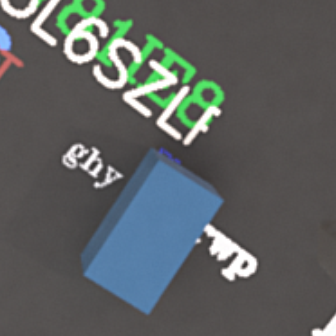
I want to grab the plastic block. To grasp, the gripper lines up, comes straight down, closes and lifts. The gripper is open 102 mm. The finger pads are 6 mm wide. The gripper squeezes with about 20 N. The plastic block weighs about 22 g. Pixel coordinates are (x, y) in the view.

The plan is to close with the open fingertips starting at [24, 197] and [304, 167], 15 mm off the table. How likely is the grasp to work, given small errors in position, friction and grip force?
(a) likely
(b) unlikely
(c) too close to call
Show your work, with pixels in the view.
Way in: clear.
The fingers overlap it by 3 mm from their tips.
They meet a corner or a slope.
That's too steep for friction to hold.
Answer: b
